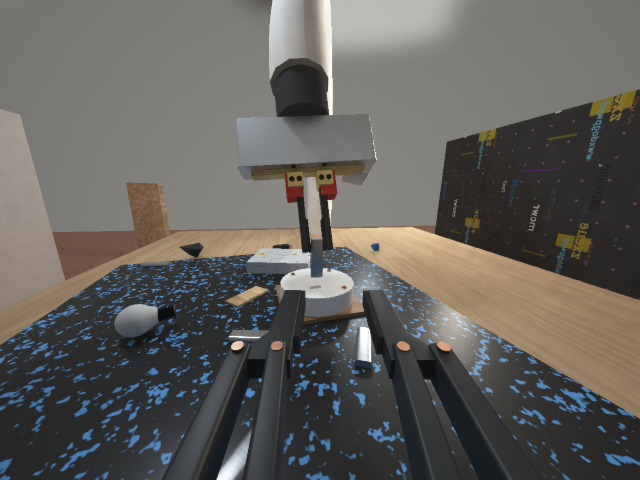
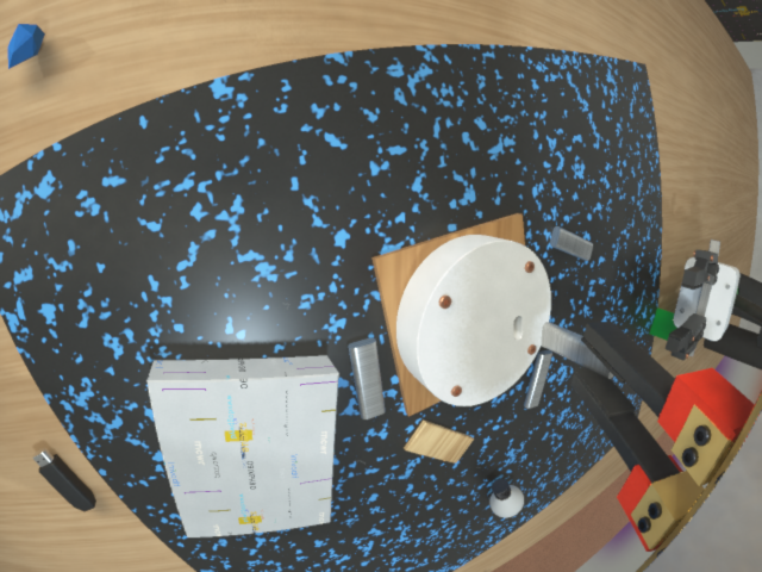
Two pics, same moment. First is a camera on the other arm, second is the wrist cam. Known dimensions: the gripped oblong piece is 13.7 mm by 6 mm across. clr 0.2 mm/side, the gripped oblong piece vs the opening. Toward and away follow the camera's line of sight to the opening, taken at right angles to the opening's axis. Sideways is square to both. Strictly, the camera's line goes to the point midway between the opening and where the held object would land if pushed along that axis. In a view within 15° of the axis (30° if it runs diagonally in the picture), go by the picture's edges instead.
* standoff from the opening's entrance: 15 mm
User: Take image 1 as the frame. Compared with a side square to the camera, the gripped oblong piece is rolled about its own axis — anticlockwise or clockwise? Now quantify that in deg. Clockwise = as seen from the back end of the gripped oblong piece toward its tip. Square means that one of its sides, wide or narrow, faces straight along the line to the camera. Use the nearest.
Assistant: Can't tell exactly from this view: probably between 19 deg clockwise and 19 deg anticlockwise. A closer look or another angle would help.
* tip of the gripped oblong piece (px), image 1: [316, 276]
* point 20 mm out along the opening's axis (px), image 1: [315, 270]
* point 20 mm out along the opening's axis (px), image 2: [545, 341]
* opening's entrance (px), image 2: [518, 328]
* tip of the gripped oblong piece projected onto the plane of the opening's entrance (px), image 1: [316, 289]
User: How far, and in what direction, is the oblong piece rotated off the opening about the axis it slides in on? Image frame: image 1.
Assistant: 7 degrees clockwise
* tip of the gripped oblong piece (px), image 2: [545, 334]
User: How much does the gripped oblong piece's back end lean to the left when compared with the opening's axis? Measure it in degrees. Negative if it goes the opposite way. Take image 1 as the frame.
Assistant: 0
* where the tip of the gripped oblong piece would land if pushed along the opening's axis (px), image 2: [524, 324]
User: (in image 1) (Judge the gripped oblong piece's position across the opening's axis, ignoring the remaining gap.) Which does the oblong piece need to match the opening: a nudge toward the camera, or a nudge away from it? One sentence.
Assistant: It needs a nudge away from the camera.
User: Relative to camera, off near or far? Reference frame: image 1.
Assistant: Near
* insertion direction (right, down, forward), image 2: [-0.40, -0.24, 0.88]
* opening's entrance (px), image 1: [315, 287]
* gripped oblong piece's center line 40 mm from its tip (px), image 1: [317, 240]
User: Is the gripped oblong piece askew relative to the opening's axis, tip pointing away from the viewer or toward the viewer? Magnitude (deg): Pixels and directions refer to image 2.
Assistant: 0 deg
